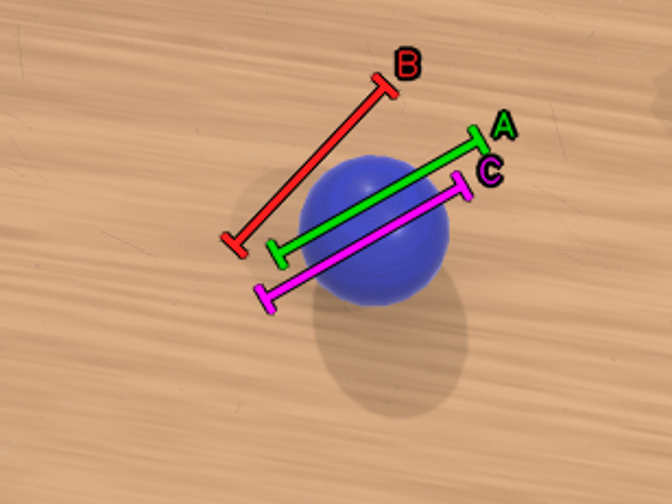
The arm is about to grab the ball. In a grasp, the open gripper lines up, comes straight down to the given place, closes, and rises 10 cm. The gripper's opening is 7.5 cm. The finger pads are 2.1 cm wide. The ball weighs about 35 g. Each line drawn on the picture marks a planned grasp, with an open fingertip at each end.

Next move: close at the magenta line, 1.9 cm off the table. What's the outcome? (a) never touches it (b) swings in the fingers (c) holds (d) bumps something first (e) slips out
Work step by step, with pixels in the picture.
Open fingertips: (265, 299) and (462, 186)
Way in: clear.
The fingers overlap it by 3.0 cm from their tips.
Width at the pads: 4.7 cm
Once gripped, the pads press on it head-on.
Weight: about 35 g
Center of mass: (373, 230), 0.1 cm horizontally from the middle of where it's gripped
The pads can hold that.
Answer: c
